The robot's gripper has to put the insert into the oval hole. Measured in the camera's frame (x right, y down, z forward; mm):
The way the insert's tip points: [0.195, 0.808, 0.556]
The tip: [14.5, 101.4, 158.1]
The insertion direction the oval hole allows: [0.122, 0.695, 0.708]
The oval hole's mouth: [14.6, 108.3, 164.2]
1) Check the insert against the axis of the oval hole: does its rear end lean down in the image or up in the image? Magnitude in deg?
Up, 11°
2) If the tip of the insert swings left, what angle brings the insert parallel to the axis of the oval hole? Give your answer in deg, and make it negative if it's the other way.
+4
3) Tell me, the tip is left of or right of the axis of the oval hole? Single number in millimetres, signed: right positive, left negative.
+1.0
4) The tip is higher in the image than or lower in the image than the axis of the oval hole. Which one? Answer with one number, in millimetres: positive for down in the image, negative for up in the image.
-0.7
